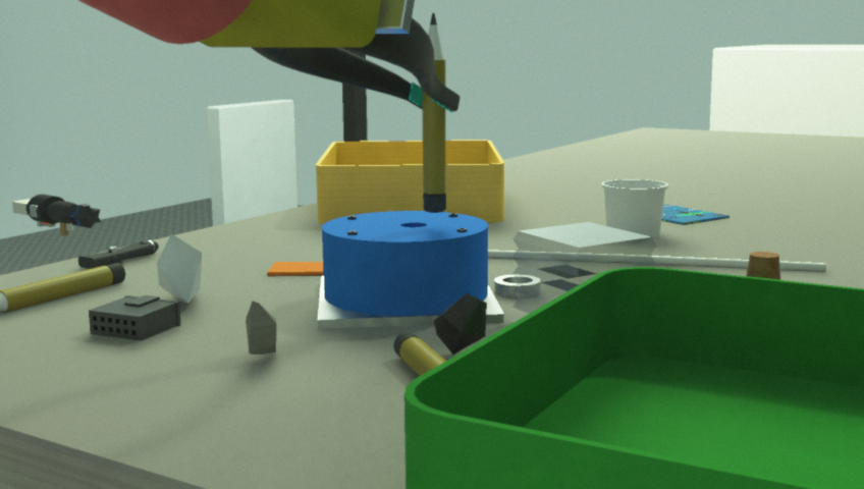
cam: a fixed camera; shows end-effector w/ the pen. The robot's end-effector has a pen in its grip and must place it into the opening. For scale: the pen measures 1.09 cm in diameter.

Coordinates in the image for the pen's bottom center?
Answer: (434, 210)
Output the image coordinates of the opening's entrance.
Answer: (413, 225)
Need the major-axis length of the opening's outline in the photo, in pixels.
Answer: 27 px
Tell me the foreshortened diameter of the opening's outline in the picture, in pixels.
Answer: 5 px
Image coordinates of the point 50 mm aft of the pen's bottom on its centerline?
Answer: (434, 105)
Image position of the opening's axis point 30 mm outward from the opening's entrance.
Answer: (412, 163)
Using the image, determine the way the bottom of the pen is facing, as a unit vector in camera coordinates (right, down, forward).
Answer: [0.01, 0.97, 0.26]
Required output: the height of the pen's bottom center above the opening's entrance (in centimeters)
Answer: 0.8 cm
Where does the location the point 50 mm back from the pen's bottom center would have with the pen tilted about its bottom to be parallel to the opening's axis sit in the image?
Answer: (433, 104)
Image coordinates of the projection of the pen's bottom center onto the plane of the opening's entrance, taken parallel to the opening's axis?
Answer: (434, 227)
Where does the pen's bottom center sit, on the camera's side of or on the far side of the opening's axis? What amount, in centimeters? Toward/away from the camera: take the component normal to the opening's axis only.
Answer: Hard to tell from this view: somewhere between 0.9 cm to the camera's side and 0.2 cm to the far side. A closer look or another angle would help.
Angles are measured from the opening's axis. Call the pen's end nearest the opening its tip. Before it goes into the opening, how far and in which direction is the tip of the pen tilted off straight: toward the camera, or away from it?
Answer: 3° away from the camera
